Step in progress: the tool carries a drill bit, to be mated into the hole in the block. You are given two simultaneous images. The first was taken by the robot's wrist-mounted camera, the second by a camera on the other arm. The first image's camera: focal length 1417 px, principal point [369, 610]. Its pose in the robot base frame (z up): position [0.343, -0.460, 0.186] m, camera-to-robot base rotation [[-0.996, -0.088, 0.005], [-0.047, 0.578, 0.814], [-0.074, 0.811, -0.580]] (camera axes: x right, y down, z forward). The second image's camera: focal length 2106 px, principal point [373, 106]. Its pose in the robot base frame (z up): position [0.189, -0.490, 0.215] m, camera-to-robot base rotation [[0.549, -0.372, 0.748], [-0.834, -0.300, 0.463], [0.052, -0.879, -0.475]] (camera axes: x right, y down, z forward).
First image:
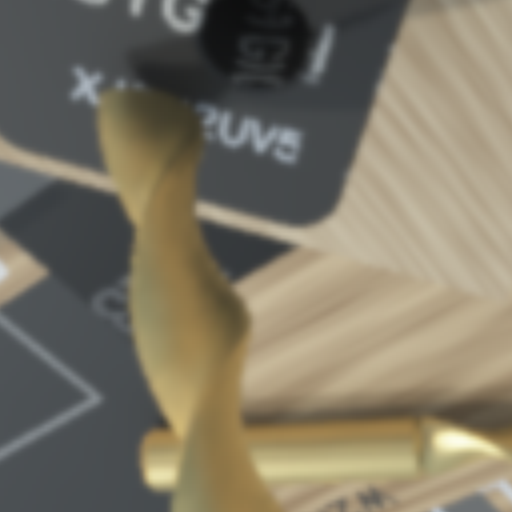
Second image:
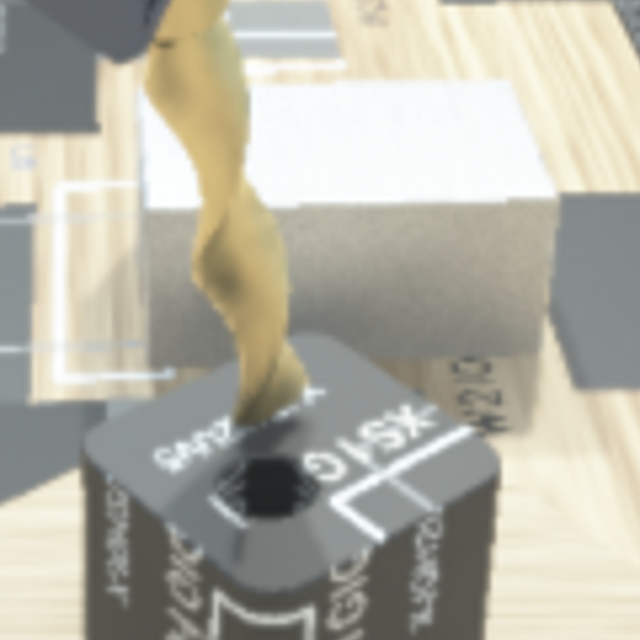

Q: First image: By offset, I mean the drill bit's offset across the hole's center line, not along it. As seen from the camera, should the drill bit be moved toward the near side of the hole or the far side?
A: near
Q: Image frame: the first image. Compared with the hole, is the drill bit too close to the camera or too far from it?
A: Too far
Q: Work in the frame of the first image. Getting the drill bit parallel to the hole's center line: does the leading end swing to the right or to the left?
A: right
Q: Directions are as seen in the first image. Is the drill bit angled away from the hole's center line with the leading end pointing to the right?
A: no
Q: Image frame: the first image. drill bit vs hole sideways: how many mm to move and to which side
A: 9.3 mm, right
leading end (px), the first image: [149, 110]
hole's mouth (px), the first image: [255, 40]
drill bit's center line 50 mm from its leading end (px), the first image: [218, 445]
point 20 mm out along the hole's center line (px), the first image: [230, 156]
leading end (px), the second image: [270, 400]
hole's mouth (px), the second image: [268, 485]
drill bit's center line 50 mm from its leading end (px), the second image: [203, 118]
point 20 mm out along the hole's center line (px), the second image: [273, 353]
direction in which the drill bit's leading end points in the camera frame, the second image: [0.12, 0.74, 0.66]
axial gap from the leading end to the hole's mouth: 2.5 mm
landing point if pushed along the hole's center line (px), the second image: [270, 416]
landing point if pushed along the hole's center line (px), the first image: [152, 97]
